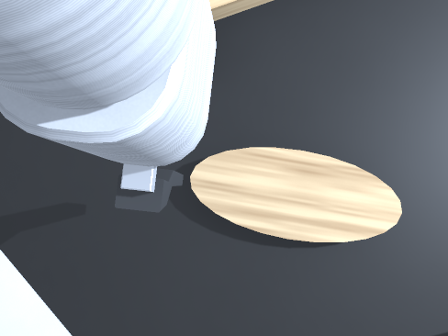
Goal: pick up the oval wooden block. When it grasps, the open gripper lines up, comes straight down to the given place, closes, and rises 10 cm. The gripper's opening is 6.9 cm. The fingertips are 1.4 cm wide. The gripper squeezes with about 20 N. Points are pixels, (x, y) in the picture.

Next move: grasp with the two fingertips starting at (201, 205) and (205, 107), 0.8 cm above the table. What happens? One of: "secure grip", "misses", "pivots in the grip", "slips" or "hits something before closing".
hits something before closing
